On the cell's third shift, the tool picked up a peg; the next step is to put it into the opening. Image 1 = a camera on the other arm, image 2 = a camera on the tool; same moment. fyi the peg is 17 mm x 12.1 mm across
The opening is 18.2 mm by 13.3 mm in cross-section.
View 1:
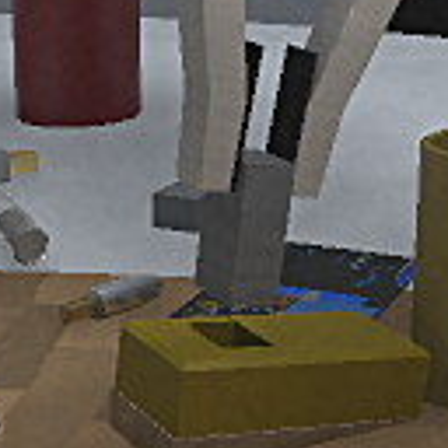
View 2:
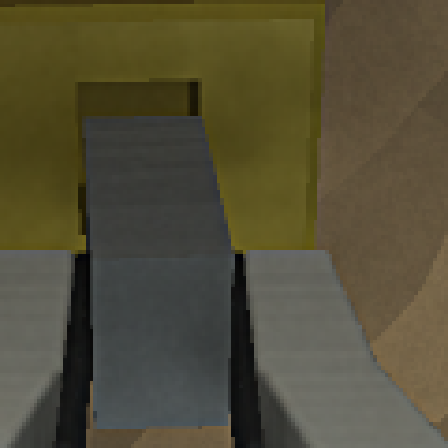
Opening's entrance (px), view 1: (228, 334)
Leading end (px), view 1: (234, 294)
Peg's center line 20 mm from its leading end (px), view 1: (245, 209)
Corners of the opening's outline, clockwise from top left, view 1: (184, 323), (234, 320), (273, 345), (222, 348)
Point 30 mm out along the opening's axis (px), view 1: (245, 206)
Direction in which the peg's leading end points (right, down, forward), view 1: [-0.13, 0.88, 0.46]
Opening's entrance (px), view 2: (138, 159)
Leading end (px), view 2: (143, 192)
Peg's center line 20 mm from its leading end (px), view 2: (154, 280)
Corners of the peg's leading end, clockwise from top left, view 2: (83, 117), (201, 115), (199, 262), (86, 266)
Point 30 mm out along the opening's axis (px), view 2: (154, 285)
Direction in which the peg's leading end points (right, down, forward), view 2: [-0.06, -0.42, 0.91]
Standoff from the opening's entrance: 10 mm
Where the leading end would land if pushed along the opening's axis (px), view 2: (138, 156)
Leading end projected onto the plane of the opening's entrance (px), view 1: (229, 334)
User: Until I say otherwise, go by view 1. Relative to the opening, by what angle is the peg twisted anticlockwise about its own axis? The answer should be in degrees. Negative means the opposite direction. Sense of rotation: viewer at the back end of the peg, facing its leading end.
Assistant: 0
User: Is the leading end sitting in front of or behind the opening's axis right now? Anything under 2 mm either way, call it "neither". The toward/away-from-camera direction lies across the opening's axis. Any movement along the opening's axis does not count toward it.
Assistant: neither
